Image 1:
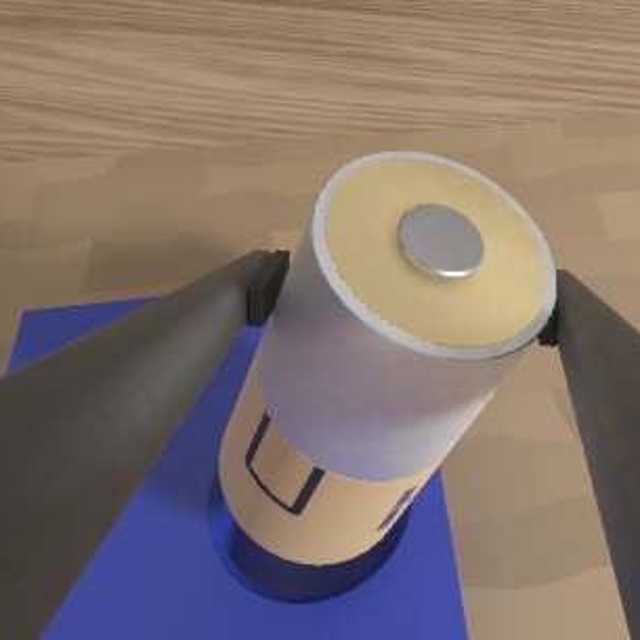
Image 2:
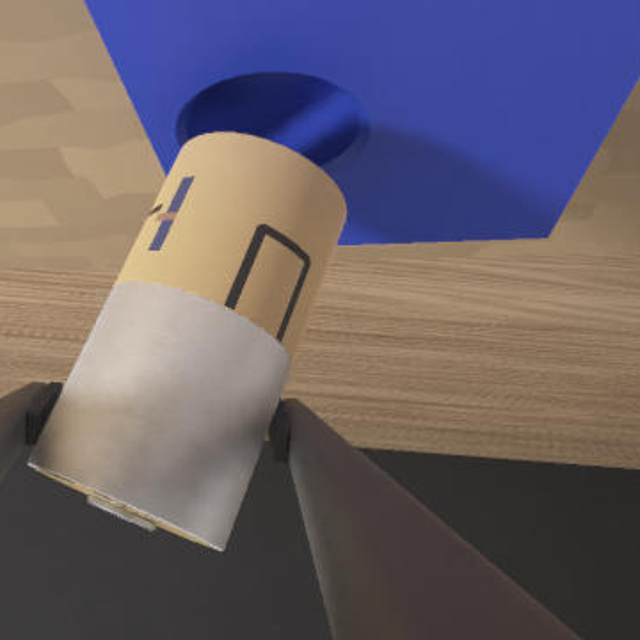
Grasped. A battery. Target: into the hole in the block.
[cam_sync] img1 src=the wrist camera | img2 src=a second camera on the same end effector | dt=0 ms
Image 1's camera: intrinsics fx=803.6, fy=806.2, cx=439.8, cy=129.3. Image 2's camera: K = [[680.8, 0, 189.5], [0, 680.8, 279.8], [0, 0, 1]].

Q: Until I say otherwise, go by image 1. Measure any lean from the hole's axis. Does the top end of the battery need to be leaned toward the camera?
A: No
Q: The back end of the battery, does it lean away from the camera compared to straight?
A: No
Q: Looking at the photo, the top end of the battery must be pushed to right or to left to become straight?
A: left
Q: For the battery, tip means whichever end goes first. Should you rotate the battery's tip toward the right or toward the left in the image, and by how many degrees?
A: Toward the right, 18.0°
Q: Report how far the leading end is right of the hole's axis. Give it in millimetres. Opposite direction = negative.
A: 1.5
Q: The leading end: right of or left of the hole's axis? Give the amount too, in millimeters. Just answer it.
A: Right, 1.5 mm
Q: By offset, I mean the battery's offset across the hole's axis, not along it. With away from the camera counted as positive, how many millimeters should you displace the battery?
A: 1.1 mm
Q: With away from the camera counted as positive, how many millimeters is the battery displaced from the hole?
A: -1.1 mm
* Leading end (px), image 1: [315, 463]
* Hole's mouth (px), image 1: [311, 492]
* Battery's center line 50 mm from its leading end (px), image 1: [411, 294]
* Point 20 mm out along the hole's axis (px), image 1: [302, 436]
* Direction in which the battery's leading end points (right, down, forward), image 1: [-0.35, 0.71, 0.61]
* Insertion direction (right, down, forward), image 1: [-0.03, 0.76, 0.65]
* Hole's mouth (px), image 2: [271, 136]
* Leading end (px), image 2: [260, 189]
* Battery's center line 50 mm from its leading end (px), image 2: [152, 441]
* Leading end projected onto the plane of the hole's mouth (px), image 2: [262, 133]
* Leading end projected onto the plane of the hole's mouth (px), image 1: [320, 496]
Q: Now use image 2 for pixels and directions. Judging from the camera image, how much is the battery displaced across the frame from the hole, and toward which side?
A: 1.8 mm toward the left
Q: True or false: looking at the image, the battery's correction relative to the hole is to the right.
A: True
